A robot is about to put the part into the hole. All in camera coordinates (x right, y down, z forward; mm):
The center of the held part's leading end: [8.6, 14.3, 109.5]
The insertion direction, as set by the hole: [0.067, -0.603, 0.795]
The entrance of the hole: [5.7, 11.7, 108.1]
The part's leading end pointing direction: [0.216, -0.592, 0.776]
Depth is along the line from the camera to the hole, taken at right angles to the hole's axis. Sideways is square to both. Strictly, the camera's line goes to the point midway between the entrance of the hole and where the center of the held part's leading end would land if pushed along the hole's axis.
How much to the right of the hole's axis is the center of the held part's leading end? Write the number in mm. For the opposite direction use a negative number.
3
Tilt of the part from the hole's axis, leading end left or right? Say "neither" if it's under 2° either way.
Right
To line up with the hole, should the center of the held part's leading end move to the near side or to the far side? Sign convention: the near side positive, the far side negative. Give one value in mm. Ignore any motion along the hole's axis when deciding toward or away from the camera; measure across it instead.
3
